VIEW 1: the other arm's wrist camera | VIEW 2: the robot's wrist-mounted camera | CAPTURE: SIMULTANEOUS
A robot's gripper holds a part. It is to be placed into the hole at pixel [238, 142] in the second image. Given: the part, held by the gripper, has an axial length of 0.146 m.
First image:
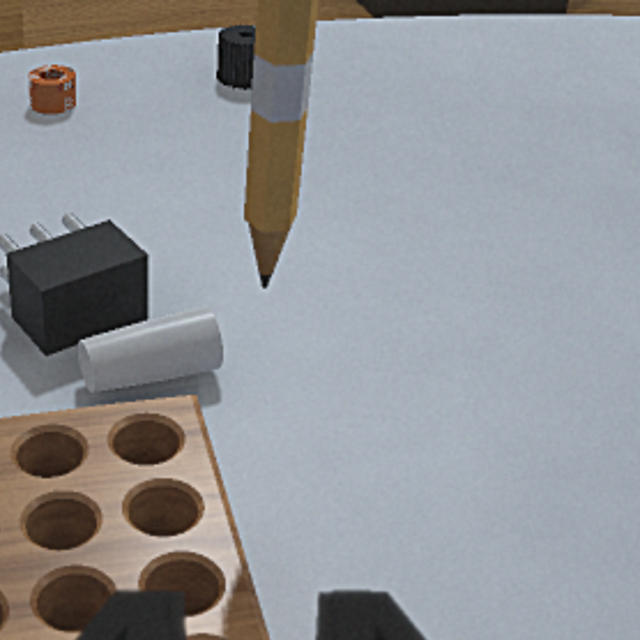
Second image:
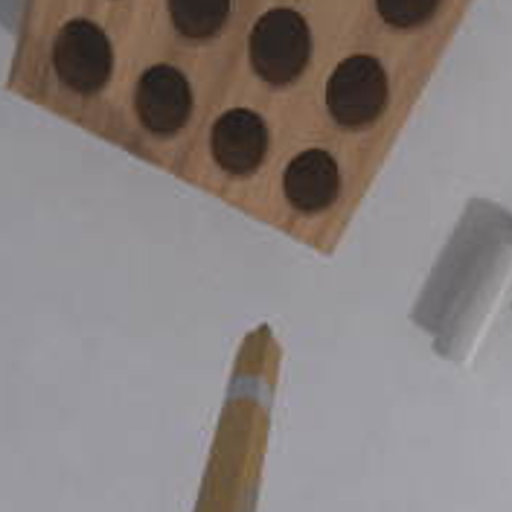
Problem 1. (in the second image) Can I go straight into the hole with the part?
Not yet. Tilt the part's rear end 5° to the right and 4° further from the camera, pivoting on its leading end. Shift the part 7.5 mm to the left and 31.9 mm nearer to the camera. Then slide it straight in.

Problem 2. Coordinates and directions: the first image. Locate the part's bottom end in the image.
[264, 286]

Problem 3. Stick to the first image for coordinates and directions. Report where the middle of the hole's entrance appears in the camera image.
[163, 506]

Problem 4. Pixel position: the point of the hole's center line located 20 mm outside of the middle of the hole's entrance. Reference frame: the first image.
[163, 438]

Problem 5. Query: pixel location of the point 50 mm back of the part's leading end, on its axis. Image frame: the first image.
[281, 84]

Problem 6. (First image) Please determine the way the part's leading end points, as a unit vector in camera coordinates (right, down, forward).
[-0.04, 0.54, 0.84]

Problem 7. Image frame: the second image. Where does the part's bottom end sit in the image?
[265, 324]

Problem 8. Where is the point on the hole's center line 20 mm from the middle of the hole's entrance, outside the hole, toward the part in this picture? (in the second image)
[237, 163]

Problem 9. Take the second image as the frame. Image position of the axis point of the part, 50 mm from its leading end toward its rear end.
[247, 406]

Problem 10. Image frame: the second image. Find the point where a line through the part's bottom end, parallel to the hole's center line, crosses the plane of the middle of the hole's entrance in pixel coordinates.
[264, 267]

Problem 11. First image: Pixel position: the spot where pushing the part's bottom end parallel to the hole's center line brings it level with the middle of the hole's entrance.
[253, 429]
